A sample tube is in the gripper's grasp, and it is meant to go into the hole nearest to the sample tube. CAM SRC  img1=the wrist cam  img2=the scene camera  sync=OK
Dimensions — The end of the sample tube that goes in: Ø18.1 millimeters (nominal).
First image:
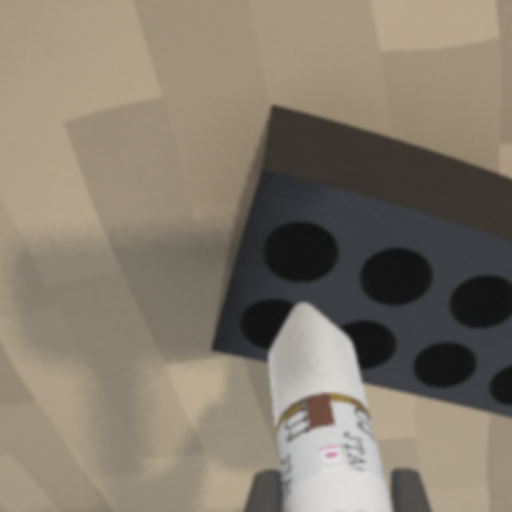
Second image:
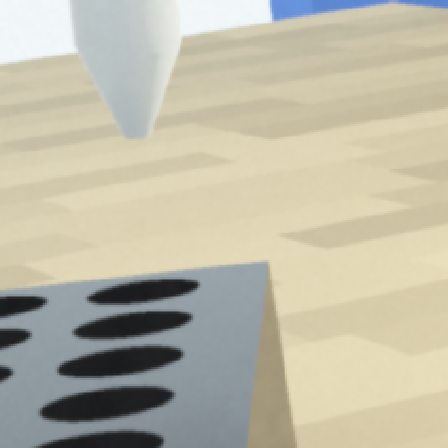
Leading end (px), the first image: (302, 310)
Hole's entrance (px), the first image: (300, 253)
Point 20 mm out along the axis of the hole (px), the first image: (298, 301)
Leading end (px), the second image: (137, 135)
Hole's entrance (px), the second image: (143, 291)
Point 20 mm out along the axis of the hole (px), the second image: (124, 178)
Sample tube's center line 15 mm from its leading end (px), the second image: (128, 49)
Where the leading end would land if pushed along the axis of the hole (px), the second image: (162, 289)
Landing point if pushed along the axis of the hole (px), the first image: (305, 243)
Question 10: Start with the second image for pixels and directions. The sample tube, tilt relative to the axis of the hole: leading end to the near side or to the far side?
Far side
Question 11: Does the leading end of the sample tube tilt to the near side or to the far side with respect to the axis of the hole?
Far side
